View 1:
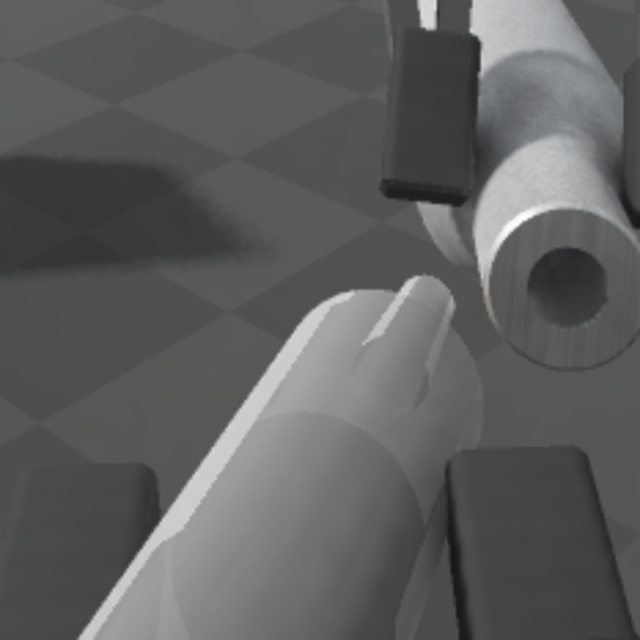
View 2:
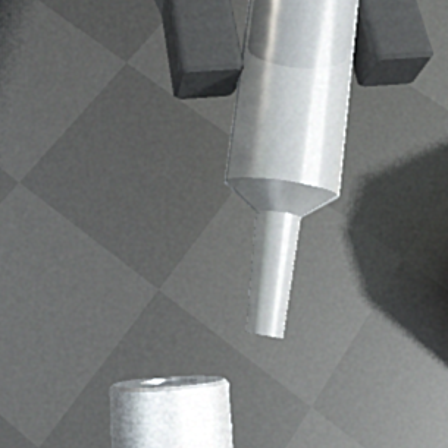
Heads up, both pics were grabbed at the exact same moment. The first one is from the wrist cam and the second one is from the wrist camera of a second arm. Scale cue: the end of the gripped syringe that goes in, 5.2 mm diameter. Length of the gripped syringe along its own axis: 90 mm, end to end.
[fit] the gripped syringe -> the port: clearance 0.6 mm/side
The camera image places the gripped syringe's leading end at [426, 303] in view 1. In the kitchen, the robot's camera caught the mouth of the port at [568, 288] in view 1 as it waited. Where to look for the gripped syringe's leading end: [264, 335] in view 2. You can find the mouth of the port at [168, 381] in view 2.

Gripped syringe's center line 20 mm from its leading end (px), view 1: [369, 416]
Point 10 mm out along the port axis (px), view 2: [163, 289]
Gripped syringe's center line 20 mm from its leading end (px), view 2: [284, 162]
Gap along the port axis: 4.3 mm
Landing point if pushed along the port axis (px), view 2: [267, 375]
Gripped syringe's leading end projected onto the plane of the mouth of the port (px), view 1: [425, 282]

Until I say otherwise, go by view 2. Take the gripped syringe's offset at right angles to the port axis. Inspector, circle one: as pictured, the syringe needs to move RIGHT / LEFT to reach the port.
Left

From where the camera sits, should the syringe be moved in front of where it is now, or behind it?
in front

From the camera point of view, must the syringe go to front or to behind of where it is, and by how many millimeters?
To front, 1.2 mm

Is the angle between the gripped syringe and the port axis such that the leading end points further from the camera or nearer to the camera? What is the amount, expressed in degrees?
1° nearer

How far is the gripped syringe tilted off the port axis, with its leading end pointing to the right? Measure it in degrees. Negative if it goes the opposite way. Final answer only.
-12

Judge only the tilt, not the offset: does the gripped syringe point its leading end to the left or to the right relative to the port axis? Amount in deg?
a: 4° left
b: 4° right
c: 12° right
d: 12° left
d
